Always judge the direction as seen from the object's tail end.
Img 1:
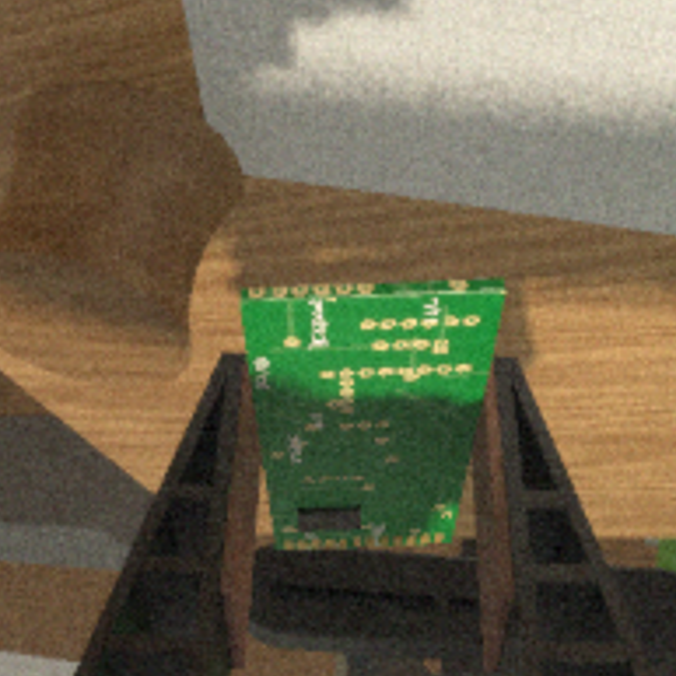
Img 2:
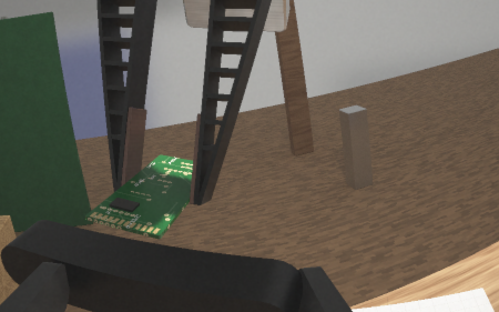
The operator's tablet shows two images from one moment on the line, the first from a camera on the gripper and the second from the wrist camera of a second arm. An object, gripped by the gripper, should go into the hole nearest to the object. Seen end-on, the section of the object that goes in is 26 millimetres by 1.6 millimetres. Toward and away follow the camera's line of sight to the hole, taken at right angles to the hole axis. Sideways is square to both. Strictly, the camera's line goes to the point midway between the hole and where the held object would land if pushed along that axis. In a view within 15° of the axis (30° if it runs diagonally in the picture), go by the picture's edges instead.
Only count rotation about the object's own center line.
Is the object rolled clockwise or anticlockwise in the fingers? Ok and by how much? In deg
Anticlockwise, 3.9°
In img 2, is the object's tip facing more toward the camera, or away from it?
Toward
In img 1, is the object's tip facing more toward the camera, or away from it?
Away
